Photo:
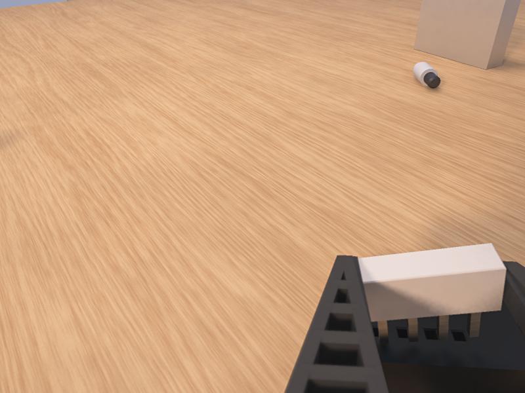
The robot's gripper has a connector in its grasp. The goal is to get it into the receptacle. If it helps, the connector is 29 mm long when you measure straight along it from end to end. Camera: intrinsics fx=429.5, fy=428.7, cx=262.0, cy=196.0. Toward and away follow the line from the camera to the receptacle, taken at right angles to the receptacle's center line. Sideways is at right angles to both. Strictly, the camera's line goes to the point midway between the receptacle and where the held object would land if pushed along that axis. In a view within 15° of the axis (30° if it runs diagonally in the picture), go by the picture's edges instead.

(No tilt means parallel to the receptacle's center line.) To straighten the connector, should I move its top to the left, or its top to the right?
Top to the right
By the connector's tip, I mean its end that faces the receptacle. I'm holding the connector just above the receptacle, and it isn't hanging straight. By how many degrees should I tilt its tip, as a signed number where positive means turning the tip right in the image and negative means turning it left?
-10°
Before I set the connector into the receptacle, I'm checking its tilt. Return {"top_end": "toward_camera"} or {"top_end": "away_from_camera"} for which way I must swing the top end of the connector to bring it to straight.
{"top_end": "away_from_camera"}
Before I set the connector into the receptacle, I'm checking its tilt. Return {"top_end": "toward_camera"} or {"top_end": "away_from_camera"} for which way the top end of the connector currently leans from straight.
{"top_end": "toward_camera"}
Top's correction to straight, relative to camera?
6° away from the camera.
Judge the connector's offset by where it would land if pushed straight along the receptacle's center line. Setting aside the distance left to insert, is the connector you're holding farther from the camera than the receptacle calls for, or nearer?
Nearer
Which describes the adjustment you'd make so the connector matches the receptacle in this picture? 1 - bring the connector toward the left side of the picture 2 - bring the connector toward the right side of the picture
1
